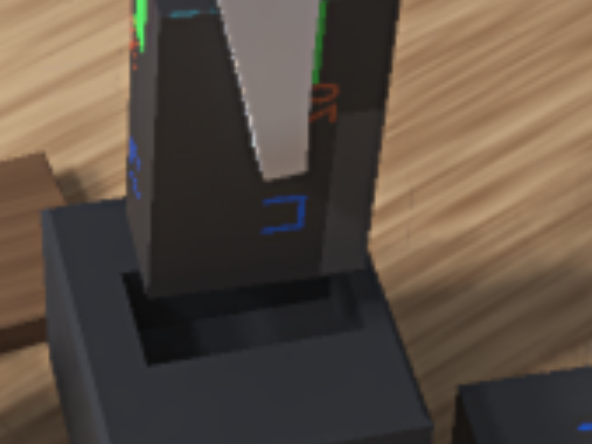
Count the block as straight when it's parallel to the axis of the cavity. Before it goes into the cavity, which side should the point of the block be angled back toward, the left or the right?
It should be angled back toward the right.

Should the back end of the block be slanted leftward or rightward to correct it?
It should be slanted leftward.

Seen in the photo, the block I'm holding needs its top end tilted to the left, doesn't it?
Yes
